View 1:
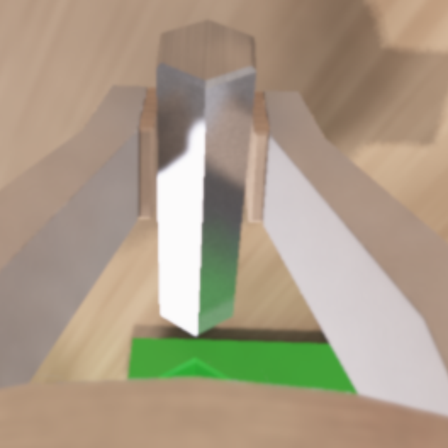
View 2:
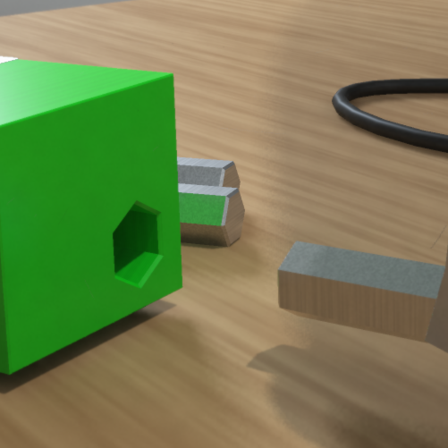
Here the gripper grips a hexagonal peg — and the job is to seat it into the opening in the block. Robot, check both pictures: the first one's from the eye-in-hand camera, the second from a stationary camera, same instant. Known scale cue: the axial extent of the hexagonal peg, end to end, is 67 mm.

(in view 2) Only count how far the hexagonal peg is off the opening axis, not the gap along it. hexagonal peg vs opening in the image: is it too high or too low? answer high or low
low
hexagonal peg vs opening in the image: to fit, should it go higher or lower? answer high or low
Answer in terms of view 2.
high
